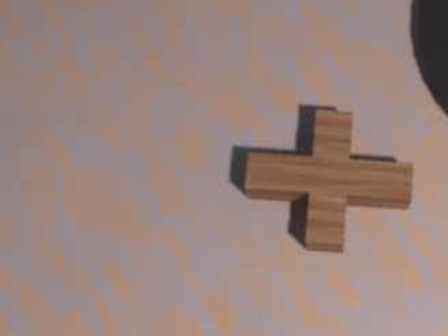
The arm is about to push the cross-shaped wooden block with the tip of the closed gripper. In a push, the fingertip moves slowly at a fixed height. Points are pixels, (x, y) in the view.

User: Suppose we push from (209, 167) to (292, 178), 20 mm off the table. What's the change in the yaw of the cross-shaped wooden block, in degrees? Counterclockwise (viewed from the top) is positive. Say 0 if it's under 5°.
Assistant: 0
